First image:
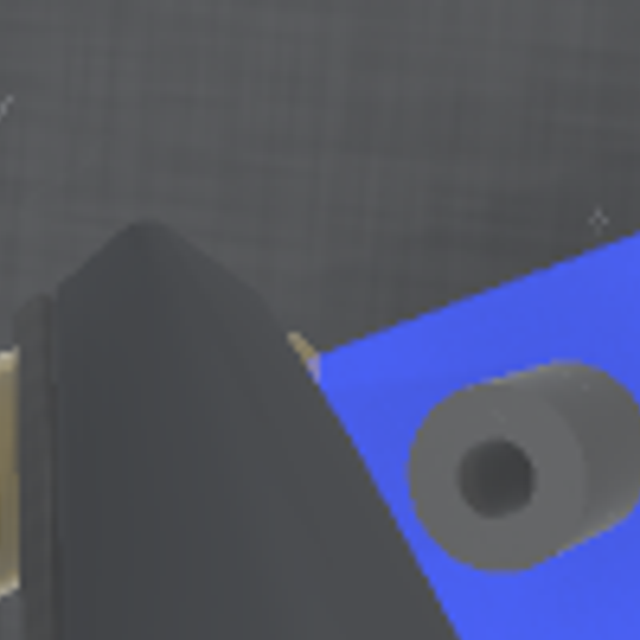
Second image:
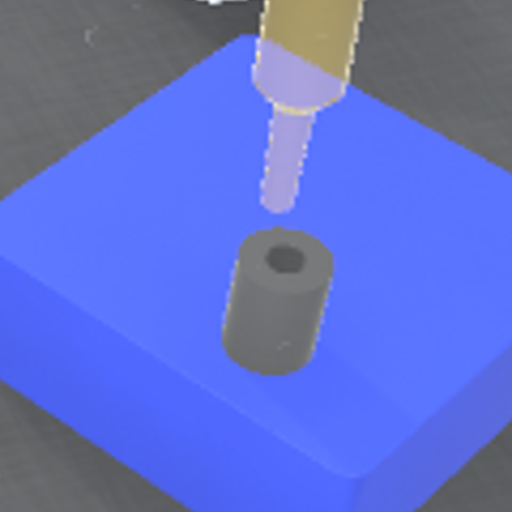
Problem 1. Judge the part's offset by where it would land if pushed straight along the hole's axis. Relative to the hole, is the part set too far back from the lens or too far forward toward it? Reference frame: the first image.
Too far back from the lens, 3.6 mm.
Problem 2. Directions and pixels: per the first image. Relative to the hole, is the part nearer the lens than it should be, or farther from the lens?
Farther
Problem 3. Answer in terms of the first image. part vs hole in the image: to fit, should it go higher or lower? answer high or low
low
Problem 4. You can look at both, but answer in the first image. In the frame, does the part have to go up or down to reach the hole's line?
It has to go down in the frame.
